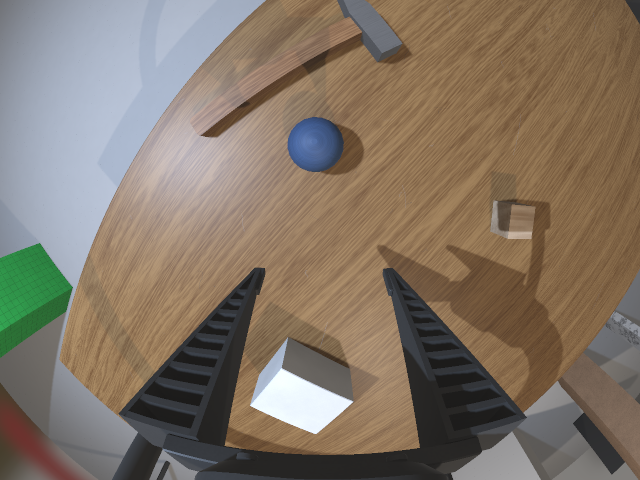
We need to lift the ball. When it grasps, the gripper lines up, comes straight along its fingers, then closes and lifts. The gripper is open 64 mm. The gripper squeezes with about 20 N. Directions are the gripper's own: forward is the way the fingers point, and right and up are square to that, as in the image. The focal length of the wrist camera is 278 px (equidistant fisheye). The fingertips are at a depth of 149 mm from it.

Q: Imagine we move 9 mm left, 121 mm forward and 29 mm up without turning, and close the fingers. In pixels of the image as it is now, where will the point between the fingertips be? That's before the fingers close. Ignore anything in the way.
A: (313, 164)

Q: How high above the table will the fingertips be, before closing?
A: 26 mm

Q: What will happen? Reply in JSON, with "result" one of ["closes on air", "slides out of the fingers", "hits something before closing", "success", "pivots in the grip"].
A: {"result": "slides out of the fingers"}

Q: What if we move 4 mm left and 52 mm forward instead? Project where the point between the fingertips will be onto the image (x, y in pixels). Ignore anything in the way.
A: (319, 228)

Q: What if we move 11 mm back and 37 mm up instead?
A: (324, 215)
